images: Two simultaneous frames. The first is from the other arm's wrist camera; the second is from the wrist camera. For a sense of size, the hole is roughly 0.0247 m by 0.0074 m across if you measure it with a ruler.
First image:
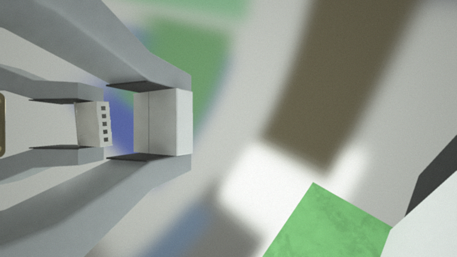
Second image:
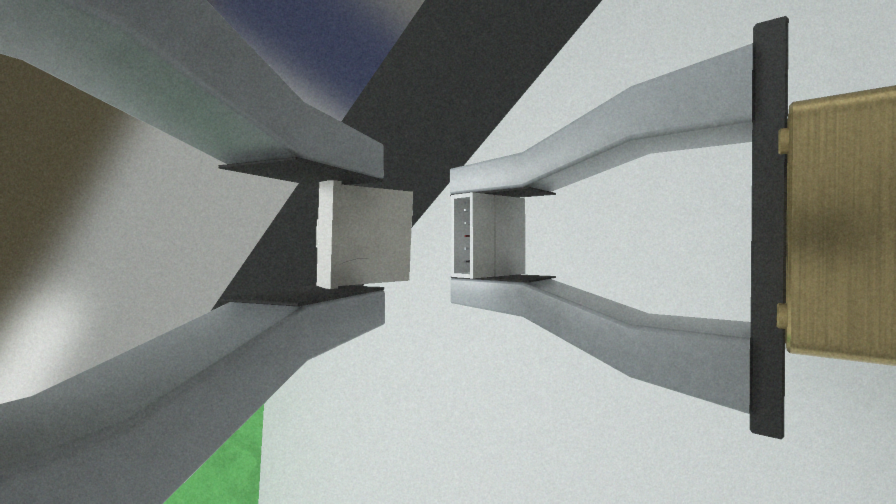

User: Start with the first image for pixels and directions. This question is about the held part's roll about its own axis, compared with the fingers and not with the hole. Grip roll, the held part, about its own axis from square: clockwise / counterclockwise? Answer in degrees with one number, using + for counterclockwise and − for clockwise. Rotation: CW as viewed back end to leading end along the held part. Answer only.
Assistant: -5
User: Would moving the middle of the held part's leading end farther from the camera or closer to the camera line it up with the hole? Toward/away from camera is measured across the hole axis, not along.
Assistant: farther
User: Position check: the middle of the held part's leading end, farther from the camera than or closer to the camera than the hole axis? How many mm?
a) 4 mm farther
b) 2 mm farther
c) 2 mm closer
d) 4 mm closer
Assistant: d
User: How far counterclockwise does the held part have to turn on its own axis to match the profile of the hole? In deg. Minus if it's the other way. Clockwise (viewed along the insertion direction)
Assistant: +5
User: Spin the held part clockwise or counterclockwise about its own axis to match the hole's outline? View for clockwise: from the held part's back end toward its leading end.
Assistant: counterclockwise
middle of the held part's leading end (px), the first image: (104, 123)
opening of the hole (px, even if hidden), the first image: (142, 123)
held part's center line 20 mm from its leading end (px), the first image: (85, 124)
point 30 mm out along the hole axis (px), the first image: (107, 123)
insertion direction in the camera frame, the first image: [0.86, 0.00, -0.51]
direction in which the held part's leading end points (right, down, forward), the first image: [0.85, 0.00, -0.52]
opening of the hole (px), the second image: (461, 235)
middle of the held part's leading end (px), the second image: (404, 235)
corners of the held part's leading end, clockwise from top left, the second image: (399, 192), (413, 191), (410, 280), (395, 277)
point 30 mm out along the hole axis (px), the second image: (384, 234)
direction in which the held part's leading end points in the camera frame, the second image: [0.74, -0.02, 0.67]
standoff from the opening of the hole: 26 mm
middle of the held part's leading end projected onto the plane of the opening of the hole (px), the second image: (470, 236)
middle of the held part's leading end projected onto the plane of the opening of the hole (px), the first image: (135, 123)
